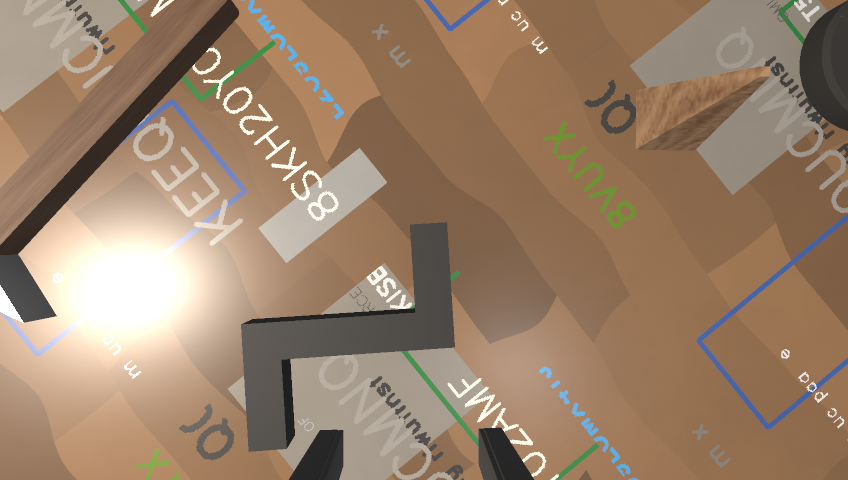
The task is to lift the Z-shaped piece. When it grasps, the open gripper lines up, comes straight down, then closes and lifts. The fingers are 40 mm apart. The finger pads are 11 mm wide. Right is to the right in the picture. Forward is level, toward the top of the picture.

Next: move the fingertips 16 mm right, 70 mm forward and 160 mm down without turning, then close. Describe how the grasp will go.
It's held firmly, and lifts cleanly.

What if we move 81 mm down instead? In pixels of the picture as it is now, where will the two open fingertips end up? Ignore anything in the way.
(368, 372) and (453, 372)

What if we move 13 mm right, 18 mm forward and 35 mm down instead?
(391, 358) and (499, 357)

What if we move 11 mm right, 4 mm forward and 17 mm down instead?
(384, 411) and (503, 410)

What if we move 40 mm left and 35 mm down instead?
(249, 407) and (358, 406)
